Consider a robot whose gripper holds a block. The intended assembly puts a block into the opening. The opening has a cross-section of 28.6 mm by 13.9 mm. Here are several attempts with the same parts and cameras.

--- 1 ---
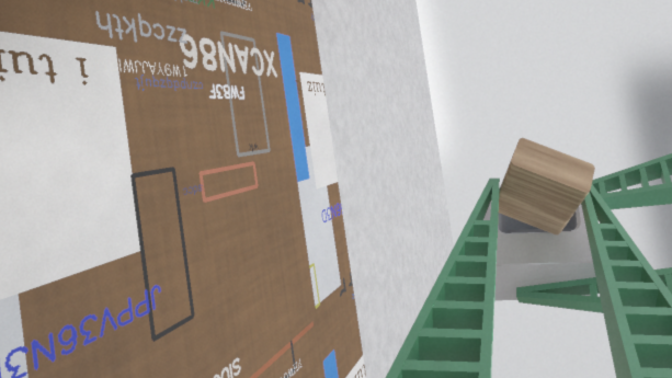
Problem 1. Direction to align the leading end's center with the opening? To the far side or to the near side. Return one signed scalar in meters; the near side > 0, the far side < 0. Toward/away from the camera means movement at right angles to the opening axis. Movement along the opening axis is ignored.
-0.002
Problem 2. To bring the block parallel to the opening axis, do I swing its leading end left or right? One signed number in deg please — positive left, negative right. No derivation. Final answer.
-16
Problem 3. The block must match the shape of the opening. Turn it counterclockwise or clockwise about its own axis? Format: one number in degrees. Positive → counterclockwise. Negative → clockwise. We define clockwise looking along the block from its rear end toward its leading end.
16
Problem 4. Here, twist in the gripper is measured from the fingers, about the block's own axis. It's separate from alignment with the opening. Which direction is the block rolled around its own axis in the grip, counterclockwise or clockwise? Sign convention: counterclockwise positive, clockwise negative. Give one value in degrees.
-16

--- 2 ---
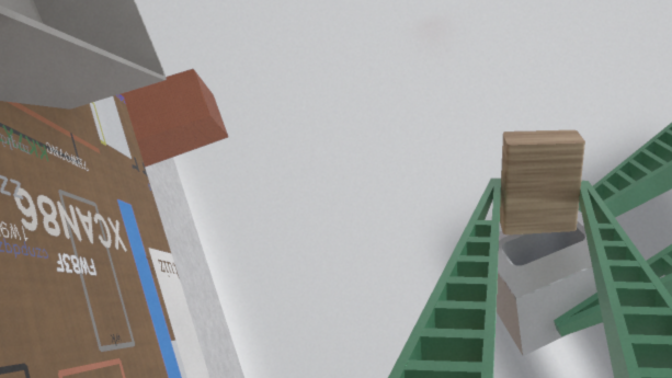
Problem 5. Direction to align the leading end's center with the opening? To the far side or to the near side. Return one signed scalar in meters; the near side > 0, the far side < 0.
-0.001
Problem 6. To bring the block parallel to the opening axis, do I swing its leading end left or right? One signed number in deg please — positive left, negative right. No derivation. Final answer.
-8
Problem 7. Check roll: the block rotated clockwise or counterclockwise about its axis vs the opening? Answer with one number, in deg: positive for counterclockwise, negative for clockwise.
-16
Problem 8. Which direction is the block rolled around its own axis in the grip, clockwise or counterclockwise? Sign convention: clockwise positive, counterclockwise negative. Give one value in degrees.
-10

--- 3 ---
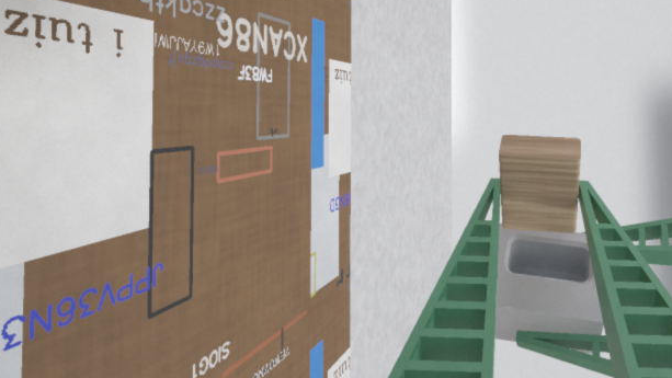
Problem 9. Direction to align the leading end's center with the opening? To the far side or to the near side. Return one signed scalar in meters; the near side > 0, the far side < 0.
0.007
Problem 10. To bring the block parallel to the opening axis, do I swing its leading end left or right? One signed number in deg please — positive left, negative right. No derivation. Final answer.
3
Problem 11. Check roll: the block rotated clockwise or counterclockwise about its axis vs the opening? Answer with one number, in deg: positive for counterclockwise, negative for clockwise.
2
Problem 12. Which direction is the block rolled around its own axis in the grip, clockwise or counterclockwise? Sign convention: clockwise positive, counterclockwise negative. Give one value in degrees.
6

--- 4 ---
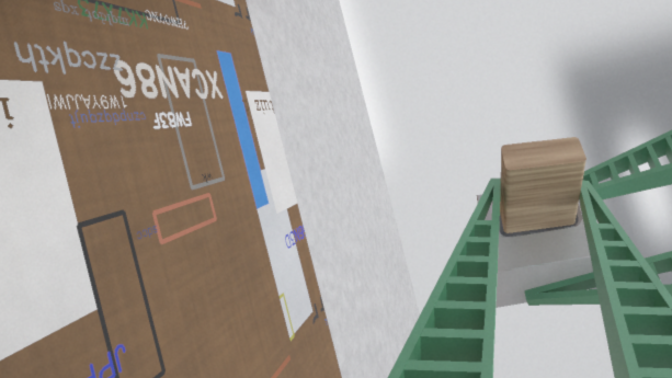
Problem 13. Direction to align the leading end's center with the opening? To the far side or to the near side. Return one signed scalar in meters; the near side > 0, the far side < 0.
-0.002
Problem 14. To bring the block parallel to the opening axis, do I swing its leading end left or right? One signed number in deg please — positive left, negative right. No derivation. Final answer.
-5
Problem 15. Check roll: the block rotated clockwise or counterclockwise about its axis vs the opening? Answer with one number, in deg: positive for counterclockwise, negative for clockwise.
2
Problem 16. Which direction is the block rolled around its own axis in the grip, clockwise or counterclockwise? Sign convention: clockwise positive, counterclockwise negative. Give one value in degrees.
-11

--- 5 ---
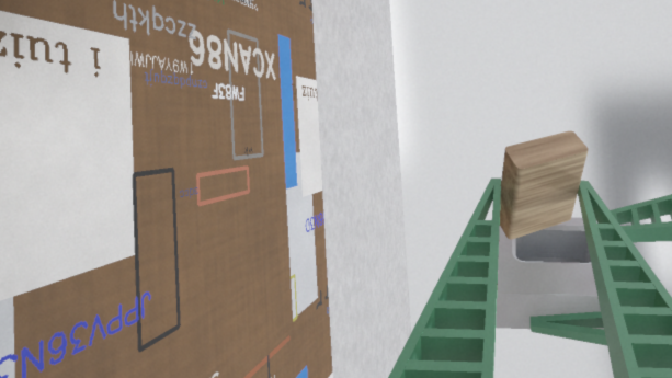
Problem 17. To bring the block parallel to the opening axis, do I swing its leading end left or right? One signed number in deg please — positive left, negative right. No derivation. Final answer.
-4
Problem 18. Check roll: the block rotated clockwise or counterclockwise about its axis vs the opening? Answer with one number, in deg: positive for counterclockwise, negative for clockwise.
26
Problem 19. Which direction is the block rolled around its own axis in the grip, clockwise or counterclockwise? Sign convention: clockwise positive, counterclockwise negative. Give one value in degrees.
-26

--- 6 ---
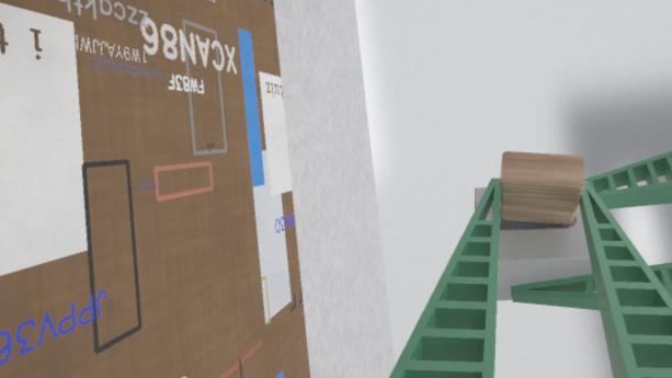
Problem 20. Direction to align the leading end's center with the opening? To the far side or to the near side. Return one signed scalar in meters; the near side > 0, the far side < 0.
0.000
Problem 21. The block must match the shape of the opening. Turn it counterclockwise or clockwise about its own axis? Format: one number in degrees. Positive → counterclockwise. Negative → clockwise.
7
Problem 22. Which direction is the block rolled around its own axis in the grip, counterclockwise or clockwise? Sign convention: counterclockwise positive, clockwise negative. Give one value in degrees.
-3

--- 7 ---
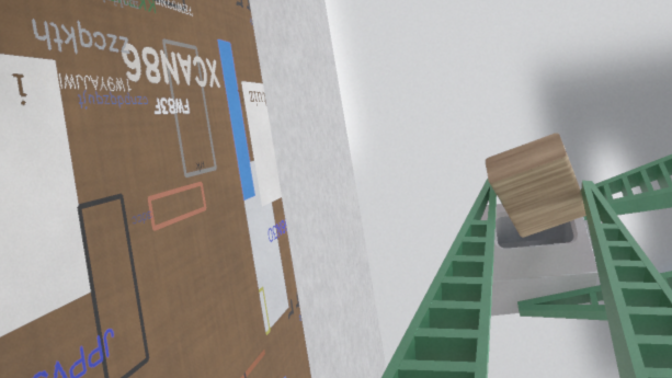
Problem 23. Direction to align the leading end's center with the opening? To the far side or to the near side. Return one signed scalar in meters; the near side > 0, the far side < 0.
-0.002
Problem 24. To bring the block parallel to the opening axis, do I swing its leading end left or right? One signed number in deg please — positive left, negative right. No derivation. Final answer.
19
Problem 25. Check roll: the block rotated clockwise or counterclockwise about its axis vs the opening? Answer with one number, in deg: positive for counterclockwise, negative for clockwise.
3
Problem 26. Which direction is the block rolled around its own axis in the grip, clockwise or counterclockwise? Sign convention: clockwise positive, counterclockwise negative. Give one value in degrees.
-12
